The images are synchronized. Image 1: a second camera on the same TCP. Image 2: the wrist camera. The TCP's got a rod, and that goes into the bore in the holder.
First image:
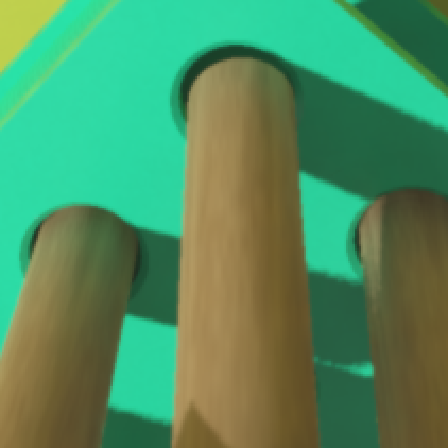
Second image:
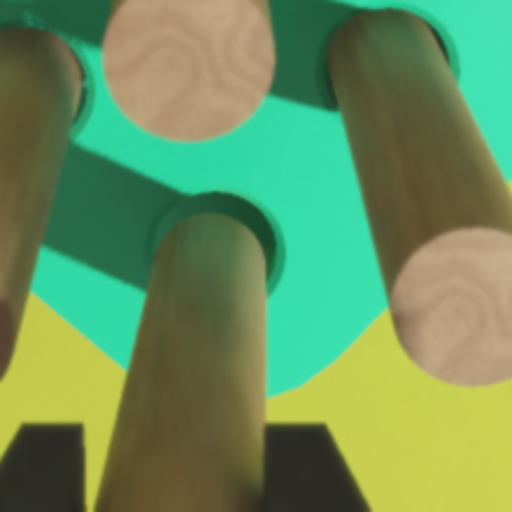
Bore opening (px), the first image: [237, 102]
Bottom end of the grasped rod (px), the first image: [241, 103]
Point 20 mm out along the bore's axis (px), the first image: [230, 188]
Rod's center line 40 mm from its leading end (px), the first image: [245, 361]
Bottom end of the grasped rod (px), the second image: [209, 269]
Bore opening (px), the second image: [214, 254]
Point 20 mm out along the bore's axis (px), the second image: [215, 344]
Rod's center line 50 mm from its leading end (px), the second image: [186, 468]
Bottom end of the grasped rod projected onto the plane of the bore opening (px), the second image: [209, 261]
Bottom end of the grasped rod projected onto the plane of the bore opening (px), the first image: [242, 95]
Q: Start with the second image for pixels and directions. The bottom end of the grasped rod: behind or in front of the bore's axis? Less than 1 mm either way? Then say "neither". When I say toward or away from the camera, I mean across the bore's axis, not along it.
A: neither
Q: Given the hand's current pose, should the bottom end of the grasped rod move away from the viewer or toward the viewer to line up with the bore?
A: Toward
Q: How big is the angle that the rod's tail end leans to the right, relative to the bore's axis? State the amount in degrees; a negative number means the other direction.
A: -2
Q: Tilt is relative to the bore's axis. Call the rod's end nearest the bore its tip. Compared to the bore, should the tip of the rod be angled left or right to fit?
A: Left.
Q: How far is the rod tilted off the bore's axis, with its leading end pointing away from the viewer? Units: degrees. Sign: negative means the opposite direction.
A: 8
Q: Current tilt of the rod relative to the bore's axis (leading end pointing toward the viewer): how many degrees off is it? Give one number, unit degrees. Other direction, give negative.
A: -8
